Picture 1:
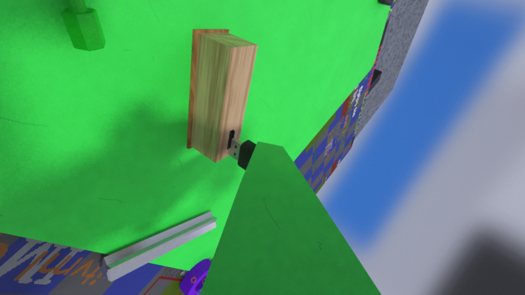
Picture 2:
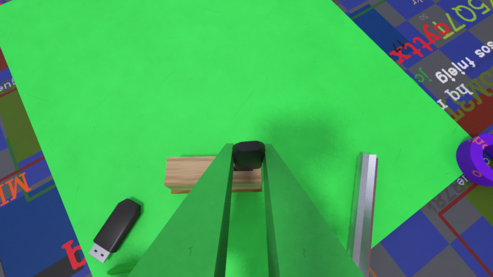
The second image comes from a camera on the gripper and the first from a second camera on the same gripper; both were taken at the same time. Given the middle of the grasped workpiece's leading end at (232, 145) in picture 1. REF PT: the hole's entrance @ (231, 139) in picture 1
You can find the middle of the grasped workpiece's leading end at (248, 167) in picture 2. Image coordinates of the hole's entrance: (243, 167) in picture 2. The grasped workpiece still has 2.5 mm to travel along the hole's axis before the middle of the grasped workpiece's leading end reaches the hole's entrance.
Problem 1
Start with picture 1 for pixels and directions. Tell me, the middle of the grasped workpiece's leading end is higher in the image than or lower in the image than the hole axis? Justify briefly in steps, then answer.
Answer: Tip at (232, 145), hole at (231, 139)
Gap along the axis ≈ 2.5 mm
Pushed straight in, it lands at (230, 144)
Its miss has a component of 4.8 px down in the image
Scale that way ≈ 1.52 px/mm
Offset = 4.8 / 1.52 = 3.2 mm
So: lower
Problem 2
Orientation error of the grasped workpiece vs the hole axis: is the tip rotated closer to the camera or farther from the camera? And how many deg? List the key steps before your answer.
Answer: If it were straight, the grasped workpiece would be seen about 62° from end-on
It's seen about 61° from end-on
Its rear end leans 62 - 61 = 1° closer to the camera, so its tip points farther from the camera
So: 1 degree farther
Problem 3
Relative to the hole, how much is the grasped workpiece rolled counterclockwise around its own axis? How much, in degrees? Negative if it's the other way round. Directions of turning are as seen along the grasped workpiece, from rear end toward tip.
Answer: +4
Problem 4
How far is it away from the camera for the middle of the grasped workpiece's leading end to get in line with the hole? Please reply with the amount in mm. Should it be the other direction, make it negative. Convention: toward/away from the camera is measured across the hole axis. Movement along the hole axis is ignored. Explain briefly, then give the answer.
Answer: Picture 1: tip at (232, 145), hole at (231, 139)
Picture 2: tip at (248, 167), hole at (243, 167)
Let g be the gap along the axis, d the offset away from picture 1's camera, and s the offset downward in picture 1
s ≈ 3.2 mm
In picture 1 it looks 3.2 mm out along the axis: 0.87 g + 0.49 d - 0.01 s = 3.2
In picture 2 it looks 3.8 mm across the axis (right is positive): 0.67 d + 0.74 s = 3.8
Solving: g = 2.5 mm, d = 2.1 mm
So: -2.1
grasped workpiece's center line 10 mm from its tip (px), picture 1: (244, 153)
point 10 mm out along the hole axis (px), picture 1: (242, 146)
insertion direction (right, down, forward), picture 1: [-0.79, -0.48, 0.38]
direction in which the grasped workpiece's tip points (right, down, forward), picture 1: [-0.78, -0.48, 0.39]
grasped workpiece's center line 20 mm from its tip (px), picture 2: (248, 159)
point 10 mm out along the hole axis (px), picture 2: (242, 163)
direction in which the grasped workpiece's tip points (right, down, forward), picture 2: [-0.01, 0.37, 0.93]
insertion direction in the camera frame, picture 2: [0.00, 0.38, 0.92]
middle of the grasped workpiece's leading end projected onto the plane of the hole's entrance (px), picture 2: (248, 167)
